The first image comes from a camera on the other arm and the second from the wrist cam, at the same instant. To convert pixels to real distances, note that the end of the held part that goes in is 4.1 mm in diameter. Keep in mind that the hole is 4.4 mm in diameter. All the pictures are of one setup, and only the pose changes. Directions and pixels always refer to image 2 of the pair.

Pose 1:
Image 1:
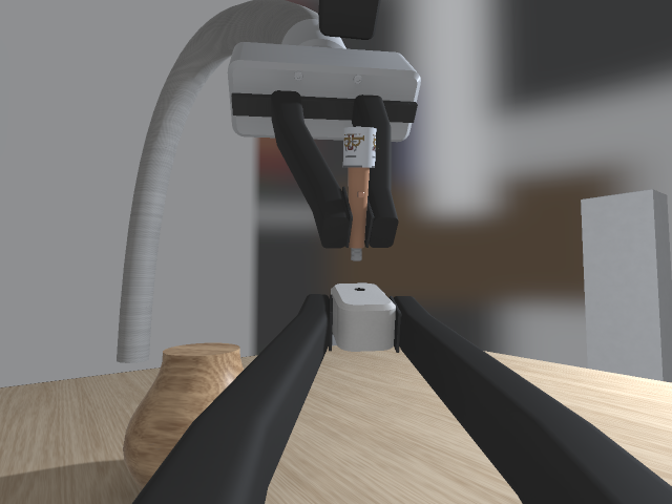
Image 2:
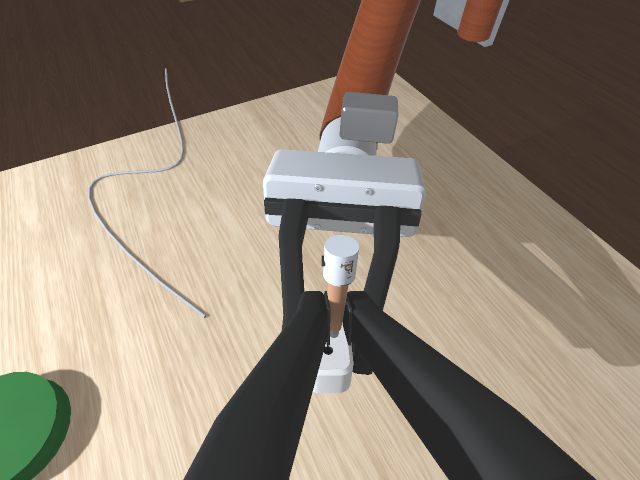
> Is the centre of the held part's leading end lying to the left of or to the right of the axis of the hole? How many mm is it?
Right, 1.8 mm

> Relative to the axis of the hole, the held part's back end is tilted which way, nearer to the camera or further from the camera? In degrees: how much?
Further, 1°

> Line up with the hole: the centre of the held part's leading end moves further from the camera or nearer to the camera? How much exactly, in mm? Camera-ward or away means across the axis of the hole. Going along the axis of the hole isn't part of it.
Nearer, 0.2 mm

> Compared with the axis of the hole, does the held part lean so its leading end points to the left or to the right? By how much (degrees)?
0°

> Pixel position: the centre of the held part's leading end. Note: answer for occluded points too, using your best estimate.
(333, 334)

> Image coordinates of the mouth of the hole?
(328, 350)

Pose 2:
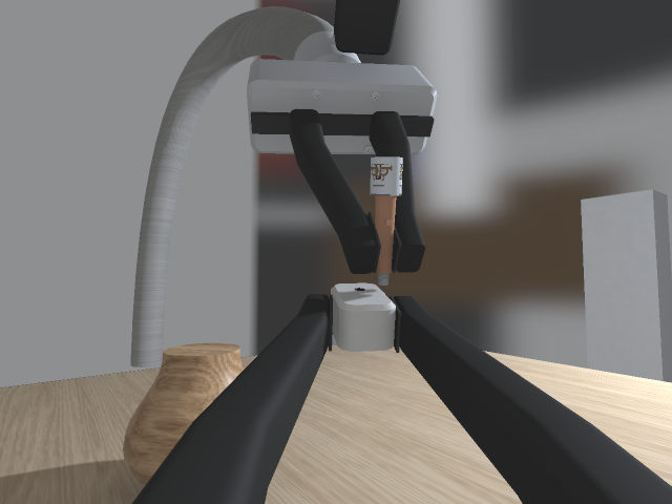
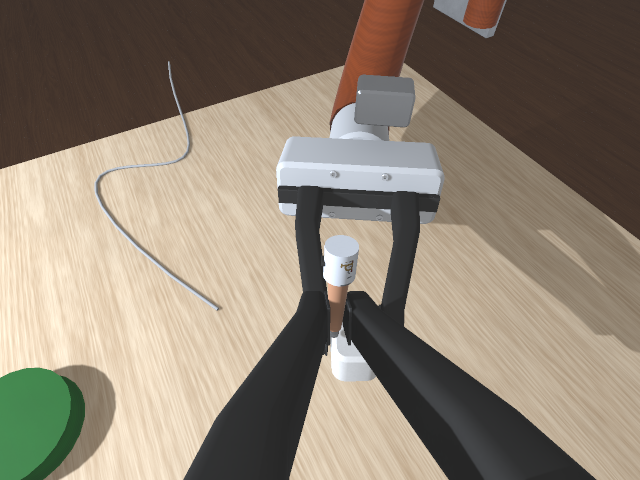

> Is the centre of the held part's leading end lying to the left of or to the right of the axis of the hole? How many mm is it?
Left, 9.0 mm

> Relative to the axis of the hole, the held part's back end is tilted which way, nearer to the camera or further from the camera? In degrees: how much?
Further, 1°

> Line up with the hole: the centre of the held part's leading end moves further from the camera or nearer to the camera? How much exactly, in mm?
Further, 1.1 mm

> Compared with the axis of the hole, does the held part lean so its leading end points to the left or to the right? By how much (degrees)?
Left, 1°

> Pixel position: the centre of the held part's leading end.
(333, 334)

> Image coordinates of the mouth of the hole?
(355, 336)

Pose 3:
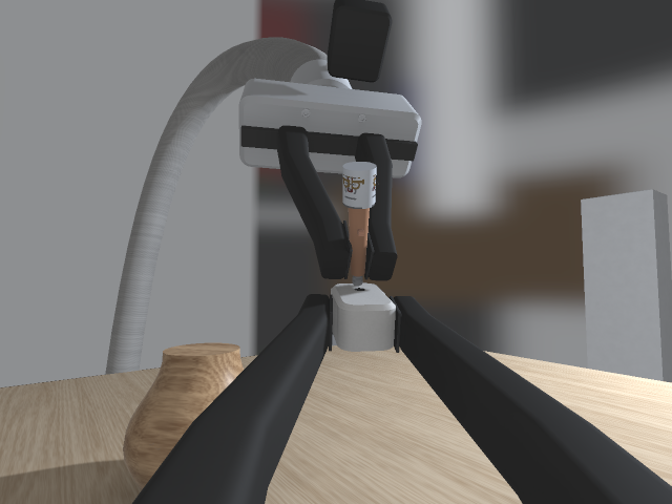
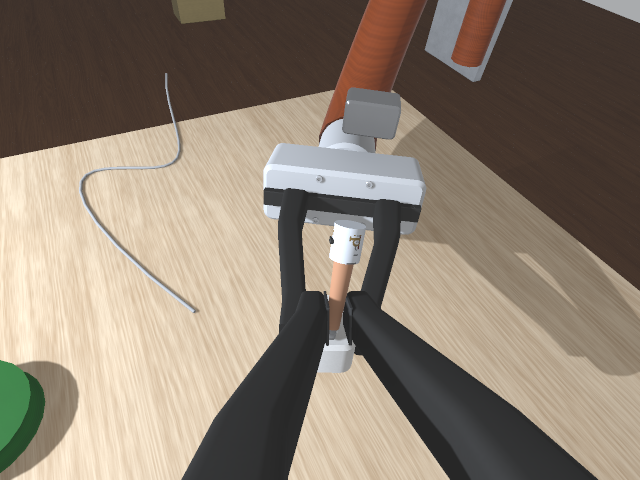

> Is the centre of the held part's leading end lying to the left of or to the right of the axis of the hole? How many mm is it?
Right, 0.7 mm

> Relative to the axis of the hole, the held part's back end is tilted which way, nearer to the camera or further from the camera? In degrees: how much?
Further, 18°

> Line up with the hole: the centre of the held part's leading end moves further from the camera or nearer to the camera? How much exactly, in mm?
Further, 6.2 mm

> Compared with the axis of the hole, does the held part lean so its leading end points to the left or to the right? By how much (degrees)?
Left, 2°

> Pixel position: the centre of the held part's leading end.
(330, 337)

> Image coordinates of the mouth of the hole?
(330, 326)

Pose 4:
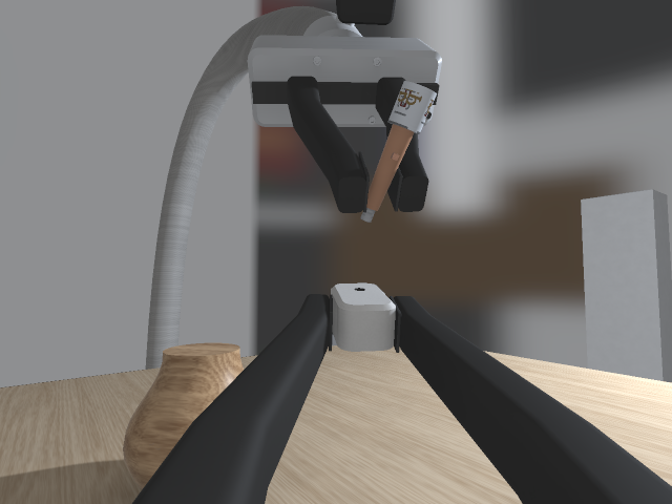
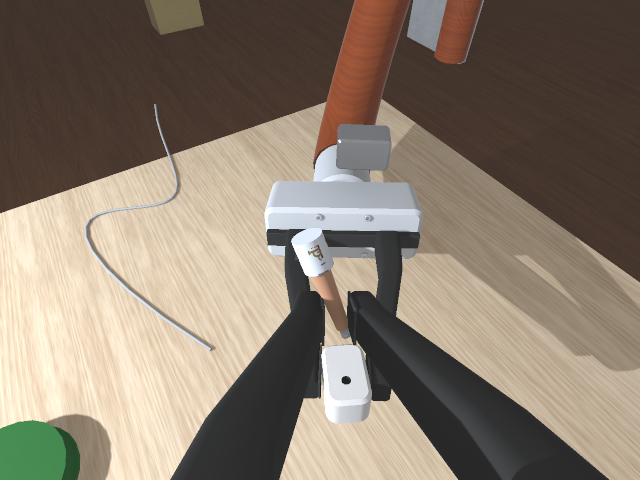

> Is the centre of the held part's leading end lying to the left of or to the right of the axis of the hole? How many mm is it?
Left, 1.1 mm

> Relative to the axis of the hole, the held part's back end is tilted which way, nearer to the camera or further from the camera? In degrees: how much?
Further, 8°

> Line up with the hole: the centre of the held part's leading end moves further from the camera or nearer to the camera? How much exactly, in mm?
Nearer, 2.9 mm

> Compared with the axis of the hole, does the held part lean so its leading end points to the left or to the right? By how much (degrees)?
Right, 20°

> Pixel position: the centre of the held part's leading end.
(346, 335)

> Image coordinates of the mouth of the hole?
(346, 380)

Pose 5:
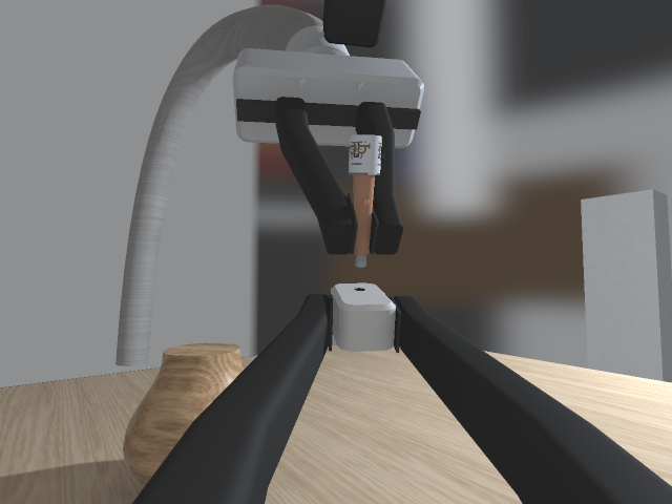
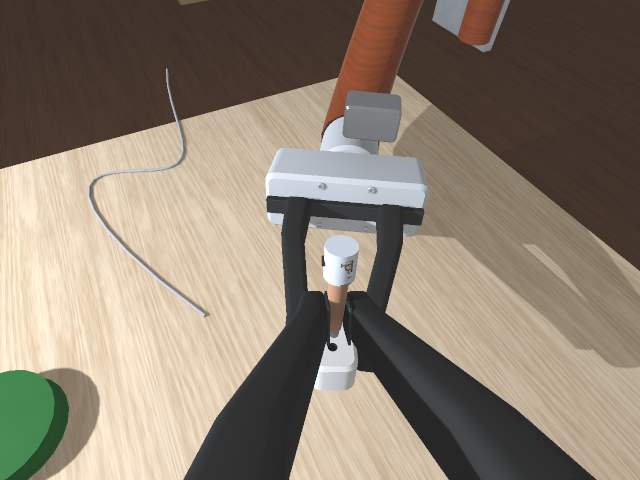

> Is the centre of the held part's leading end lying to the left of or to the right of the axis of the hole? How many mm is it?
0.0 mm

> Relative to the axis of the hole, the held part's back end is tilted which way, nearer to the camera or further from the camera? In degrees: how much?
0°

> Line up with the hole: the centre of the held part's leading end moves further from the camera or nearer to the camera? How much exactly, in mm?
0.0 mm

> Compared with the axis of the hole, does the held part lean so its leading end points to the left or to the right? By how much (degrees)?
0°

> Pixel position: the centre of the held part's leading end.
(333, 334)

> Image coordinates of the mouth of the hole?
(332, 347)

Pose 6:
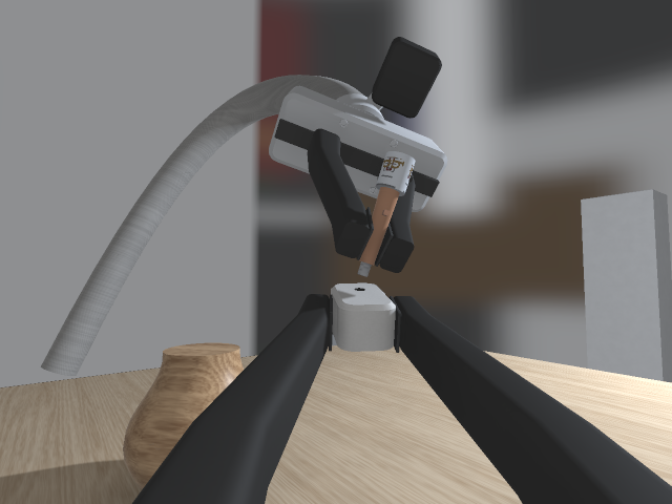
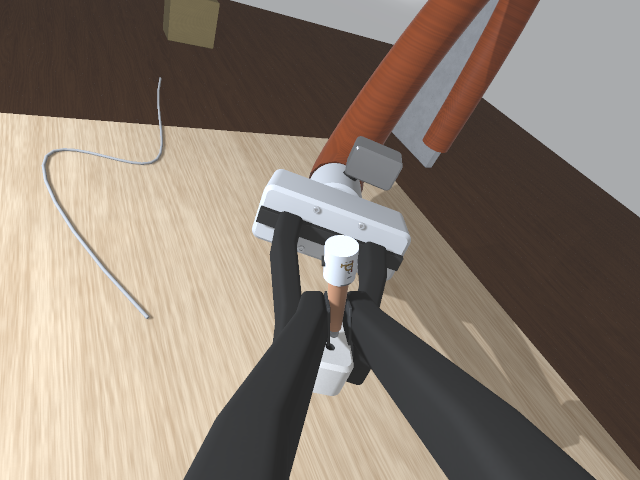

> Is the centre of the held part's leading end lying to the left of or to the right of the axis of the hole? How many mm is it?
Left, 1.0 mm

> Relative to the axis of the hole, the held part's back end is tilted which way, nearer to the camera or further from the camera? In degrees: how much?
Nearer, 17°

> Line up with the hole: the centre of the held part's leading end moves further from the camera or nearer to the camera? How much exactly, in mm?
Nearer, 1.2 mm

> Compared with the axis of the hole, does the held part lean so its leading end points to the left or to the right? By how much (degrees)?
Right, 13°

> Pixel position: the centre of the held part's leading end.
(333, 334)

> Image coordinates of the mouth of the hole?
(330, 346)
